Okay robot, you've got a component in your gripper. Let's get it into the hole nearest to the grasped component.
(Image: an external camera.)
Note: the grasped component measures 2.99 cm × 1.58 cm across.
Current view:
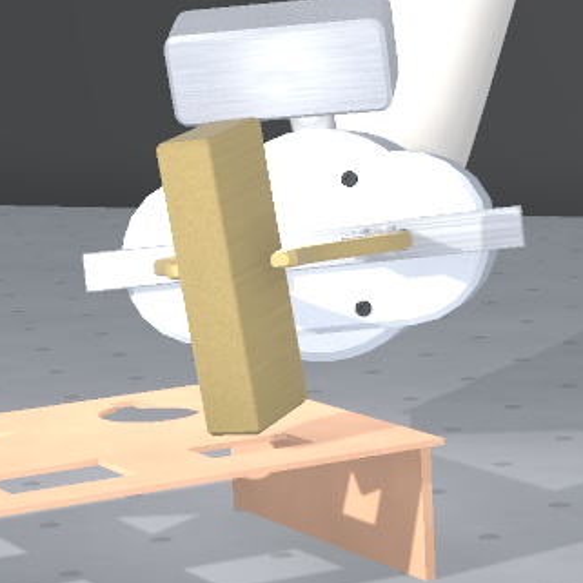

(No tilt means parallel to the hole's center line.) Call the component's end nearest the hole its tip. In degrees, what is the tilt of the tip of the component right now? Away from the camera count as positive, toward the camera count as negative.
+4°
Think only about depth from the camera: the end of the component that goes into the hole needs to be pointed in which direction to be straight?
Toward the camera
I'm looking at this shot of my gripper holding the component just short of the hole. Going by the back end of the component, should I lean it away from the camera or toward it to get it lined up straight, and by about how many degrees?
Away from the camera, 4°
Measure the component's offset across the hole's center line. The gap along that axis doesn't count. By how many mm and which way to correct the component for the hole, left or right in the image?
2.7 mm left
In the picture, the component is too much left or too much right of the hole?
Too much right
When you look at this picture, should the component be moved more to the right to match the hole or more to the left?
left
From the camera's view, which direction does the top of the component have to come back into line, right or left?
Right
